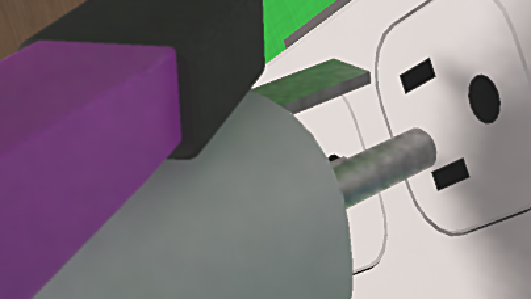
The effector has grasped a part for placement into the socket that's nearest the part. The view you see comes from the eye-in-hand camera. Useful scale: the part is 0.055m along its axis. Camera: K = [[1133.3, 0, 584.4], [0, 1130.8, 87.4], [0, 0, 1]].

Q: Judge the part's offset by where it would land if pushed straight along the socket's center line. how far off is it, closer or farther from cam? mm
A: farther, 2 mm
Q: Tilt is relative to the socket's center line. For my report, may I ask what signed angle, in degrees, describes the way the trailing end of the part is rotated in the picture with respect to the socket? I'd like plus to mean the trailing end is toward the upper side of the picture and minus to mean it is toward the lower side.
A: -9°
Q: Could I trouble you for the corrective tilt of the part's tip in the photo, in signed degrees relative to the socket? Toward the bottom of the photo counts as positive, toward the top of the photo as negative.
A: +9°
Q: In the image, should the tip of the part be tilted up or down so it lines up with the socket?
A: down
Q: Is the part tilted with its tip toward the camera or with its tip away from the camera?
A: It's tilted 3° with its tip away from the camera.
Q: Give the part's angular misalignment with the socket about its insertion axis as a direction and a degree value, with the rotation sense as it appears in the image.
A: clockwise 34 deg
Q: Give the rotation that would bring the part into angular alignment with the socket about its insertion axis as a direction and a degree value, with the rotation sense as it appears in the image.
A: anticlockwise 34 deg
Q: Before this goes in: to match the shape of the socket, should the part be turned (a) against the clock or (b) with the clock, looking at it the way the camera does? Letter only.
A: a
